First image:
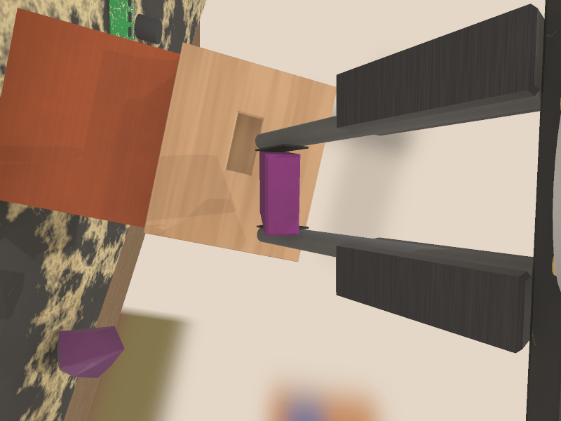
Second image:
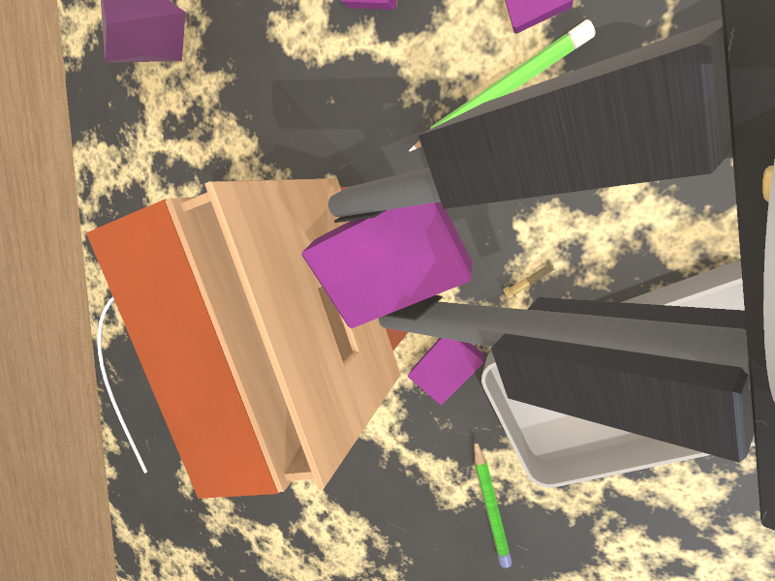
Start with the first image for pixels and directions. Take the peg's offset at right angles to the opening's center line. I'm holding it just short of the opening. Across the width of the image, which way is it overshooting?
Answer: To the right.
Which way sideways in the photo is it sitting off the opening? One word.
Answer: right
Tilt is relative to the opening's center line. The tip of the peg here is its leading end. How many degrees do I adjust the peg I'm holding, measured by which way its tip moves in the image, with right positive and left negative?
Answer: -2°
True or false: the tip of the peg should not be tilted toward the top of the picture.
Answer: True
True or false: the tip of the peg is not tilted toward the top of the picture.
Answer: False
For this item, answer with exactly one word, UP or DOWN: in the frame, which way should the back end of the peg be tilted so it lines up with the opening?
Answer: UP
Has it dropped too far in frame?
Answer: Yes
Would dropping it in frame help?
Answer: No
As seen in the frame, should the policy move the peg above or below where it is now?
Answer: Above
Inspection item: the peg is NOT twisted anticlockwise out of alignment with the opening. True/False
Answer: False
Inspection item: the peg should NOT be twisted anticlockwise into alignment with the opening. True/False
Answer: True
